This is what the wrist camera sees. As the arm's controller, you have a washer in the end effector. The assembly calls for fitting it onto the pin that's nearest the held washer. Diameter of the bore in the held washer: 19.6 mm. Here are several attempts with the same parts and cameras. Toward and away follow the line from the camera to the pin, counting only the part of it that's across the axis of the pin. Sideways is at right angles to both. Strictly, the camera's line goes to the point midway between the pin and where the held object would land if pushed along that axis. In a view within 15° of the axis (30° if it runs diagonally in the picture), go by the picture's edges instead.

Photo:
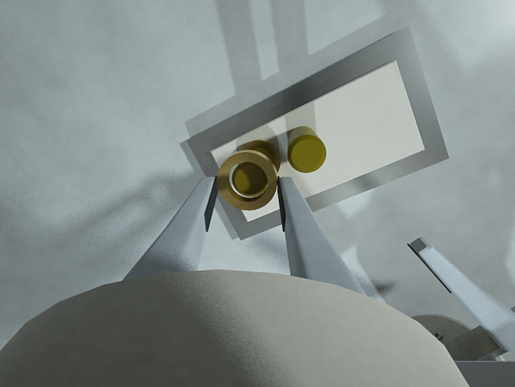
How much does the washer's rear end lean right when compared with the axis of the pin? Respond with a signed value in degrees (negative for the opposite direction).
0

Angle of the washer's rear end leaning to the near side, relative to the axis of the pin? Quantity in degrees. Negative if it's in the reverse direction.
0
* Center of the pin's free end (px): (249, 180)
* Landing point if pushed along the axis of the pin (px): (249, 177)
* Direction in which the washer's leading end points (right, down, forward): [0.11, -0.31, 0.94]

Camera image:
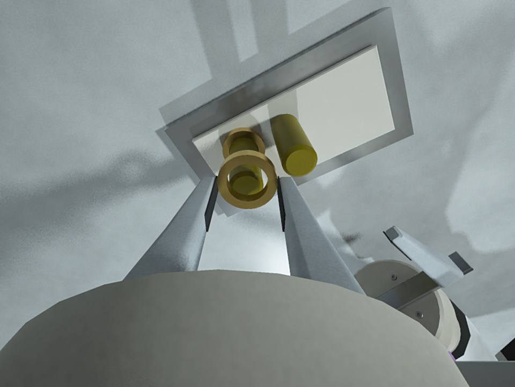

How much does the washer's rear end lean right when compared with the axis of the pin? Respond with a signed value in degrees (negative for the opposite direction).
-4

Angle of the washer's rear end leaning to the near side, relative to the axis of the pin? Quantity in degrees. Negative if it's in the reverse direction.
+5

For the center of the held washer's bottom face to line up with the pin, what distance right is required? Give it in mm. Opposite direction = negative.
-1.1
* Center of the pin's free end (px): (246, 187)
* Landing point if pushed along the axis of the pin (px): (247, 170)
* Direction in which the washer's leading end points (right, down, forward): [0.00, -0.48, 0.88]

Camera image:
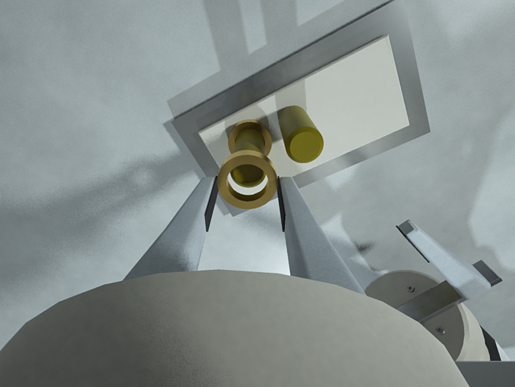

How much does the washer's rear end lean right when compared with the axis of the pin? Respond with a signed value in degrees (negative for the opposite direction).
0

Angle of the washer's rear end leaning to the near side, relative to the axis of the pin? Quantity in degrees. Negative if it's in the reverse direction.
0

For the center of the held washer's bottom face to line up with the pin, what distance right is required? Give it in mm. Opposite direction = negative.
0.0
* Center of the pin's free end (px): (248, 173)
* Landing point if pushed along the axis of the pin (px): (248, 173)
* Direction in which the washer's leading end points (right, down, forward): [0.00, -0.48, 0.88]
